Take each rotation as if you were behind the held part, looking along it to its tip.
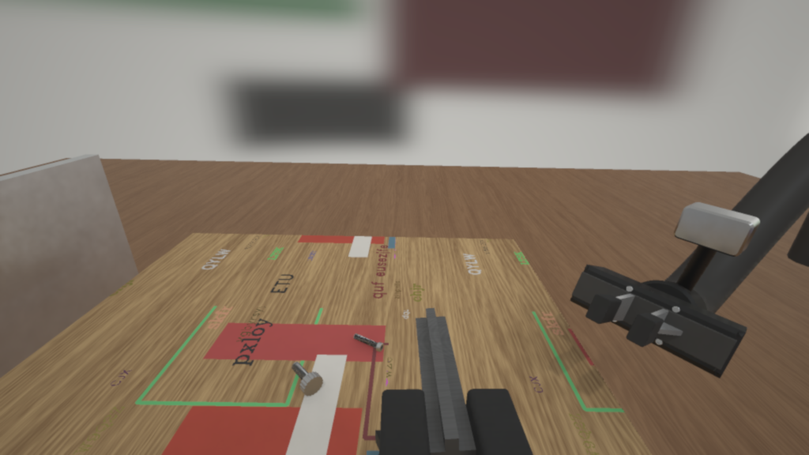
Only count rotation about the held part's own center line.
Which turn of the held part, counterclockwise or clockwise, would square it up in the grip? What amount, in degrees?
clockwise, 4°
